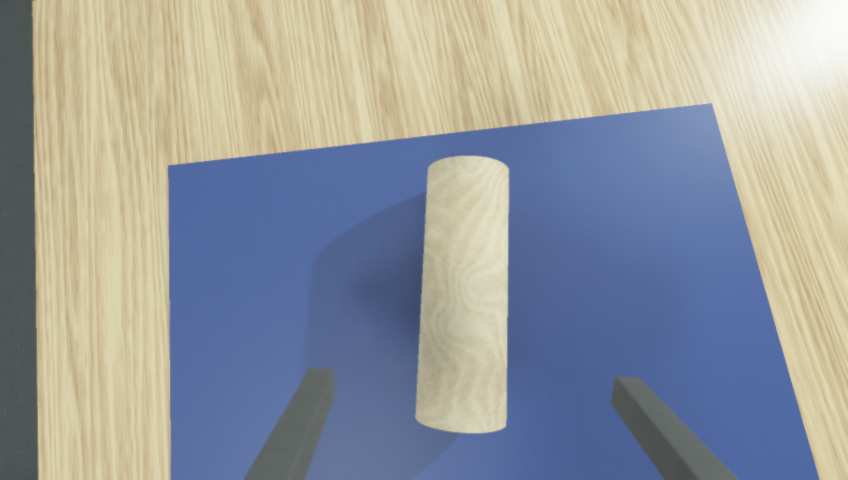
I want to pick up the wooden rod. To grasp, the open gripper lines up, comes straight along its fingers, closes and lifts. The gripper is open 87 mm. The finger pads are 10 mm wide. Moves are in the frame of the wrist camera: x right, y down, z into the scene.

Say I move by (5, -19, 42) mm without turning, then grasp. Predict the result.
It slips out as the fingers close.
